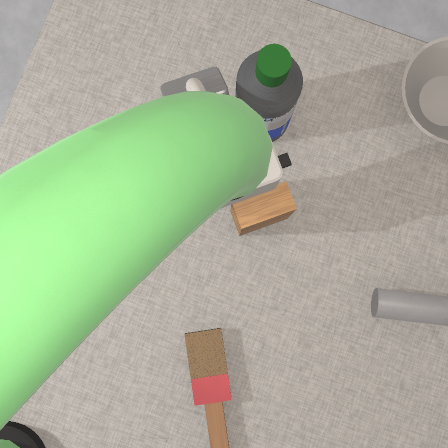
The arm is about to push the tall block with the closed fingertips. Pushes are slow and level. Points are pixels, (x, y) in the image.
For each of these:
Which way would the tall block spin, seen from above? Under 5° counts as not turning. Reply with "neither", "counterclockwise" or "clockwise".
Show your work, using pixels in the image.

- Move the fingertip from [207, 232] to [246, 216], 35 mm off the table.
Center of mass: [261, 210]
The line of the push goes through the center of mass.
That leaves almost no lever to turn it.
Answer: neither
